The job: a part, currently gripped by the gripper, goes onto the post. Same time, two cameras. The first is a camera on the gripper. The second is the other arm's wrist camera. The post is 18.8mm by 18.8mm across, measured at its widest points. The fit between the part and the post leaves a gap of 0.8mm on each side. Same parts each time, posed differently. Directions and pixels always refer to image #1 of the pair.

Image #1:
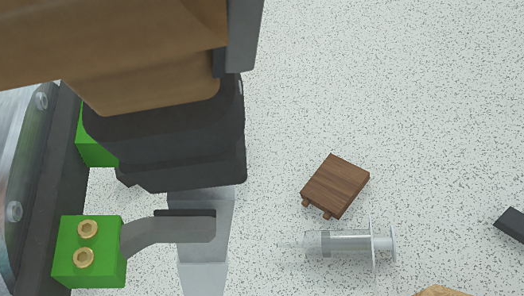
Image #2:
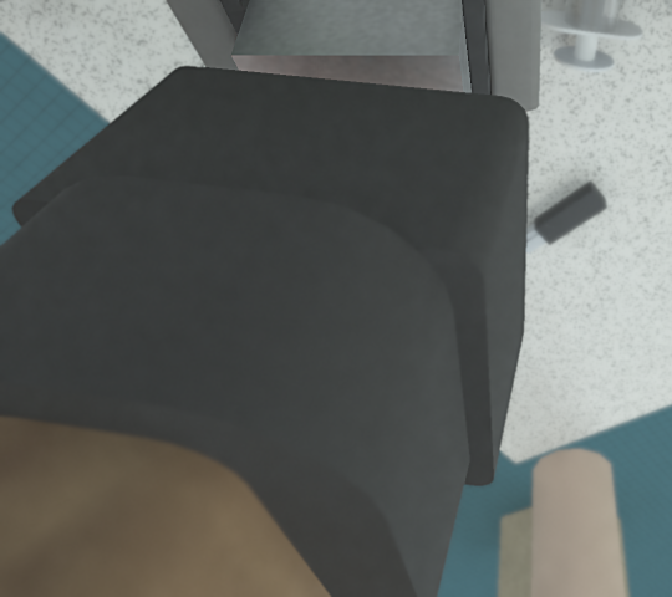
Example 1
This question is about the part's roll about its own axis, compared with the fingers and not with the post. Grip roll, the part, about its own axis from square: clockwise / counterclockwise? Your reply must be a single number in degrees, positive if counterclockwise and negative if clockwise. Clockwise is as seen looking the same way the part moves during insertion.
1
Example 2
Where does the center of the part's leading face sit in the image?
[194, 141]
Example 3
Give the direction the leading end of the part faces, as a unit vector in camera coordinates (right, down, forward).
[0.26, 0.30, 0.92]

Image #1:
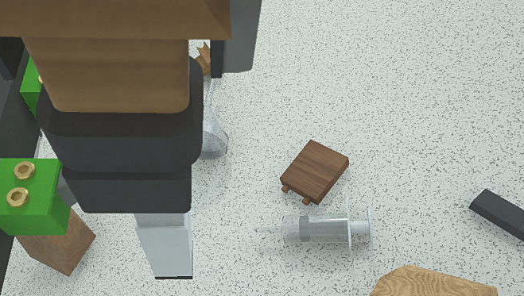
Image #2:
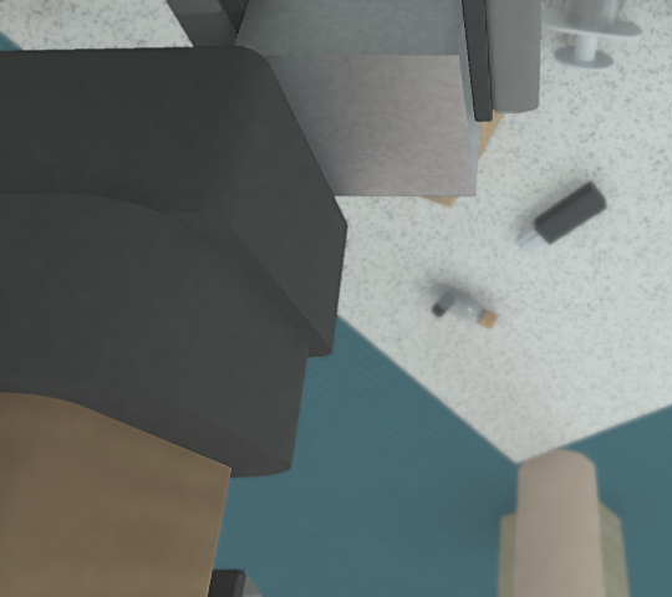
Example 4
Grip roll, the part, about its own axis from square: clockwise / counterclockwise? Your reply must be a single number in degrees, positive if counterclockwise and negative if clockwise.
0
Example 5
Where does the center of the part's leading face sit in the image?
[140, 167]
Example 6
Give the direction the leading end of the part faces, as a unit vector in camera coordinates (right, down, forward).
[-0.03, 0.49, 0.87]
